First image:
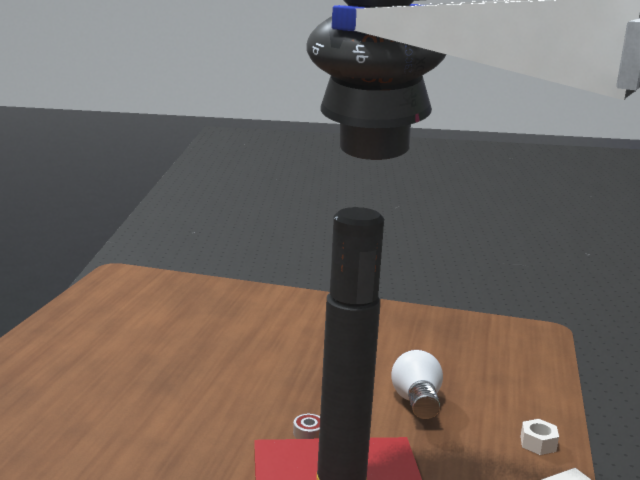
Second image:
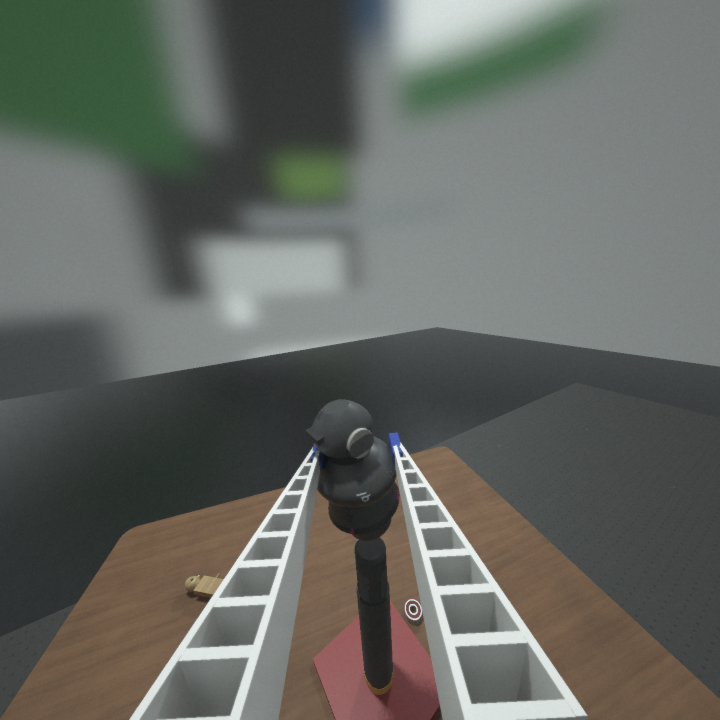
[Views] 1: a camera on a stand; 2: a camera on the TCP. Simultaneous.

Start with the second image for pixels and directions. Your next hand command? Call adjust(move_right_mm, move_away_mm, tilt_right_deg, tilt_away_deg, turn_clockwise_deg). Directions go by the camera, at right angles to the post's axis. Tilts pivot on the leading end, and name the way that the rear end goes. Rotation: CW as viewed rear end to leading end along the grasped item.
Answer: adjust(-1.0, 4.8, 10, 2, 0)
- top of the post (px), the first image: [359, 213]
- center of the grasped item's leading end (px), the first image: [374, 146]
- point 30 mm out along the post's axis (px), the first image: [363, 148]
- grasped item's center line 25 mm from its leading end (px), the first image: [376, 90]
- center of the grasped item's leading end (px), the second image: [369, 518]
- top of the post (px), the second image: [370, 546]
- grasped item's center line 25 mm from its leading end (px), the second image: [360, 489]
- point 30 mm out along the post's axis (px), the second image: [367, 513]
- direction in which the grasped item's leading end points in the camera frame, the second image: [0.23, 0.92, 0.30]
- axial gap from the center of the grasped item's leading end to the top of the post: 31.4 mm
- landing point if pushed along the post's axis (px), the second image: [371, 553]
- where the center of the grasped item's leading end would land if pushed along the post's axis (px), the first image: [369, 214]
